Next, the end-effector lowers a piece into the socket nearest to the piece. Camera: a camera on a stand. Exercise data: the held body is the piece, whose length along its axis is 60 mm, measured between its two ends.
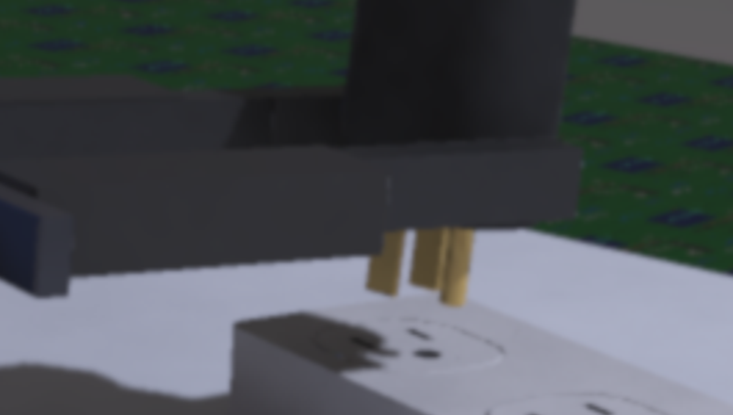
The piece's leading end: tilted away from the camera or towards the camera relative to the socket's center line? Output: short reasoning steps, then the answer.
If it were straight, the piece would be seen about 75° from end-on
It's seen about 79° from end-on
Its upper end leans 79 - 75 = 4° away from the camera, so its leading end points towards the camera
Final answer: towards
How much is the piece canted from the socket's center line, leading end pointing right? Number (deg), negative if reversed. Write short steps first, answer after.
Leading end at (425, 297)
50 mm back along its center line: (463, 20)
If it were straight, that would be at (441, 21)
The difference has a component of 21.7 px right
At about 5.7 px/mm, that's 21.7 / 5.7 = 3.8 mm
Its upper end leans asin(3.8 / 50) = 4° that way, so its leading end points left
Final answer: -4
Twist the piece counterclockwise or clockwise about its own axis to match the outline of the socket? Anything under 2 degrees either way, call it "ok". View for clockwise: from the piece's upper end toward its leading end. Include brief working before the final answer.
Across its leading end, its midline runs from (389, 287) to (462, 307)
Matched to the socket, that would run from (398, 286) to (453, 308)
So it's rolled about 16° counterclockwise
Final answer: clockwise
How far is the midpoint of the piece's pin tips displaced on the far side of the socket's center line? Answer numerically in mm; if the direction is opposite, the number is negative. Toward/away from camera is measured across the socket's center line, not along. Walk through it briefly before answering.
Leading end at (425, 297), socket at (407, 345)
Gap along the axis ≈ 10.4 mm
Pushed straight in, it lands at (422, 353)
Its miss has a component of 6.9 px towards the camera
Scale that way ≈ 1.55 px/mm
Offset = 6.9 / 1.55 = 4.5 mm
Final answer: -4.5
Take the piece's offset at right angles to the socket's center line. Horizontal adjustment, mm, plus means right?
-2.6 mm
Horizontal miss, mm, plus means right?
2.6 mm
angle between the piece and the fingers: 93 degrees
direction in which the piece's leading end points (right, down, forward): [-0.14, 0.98, 0.13]
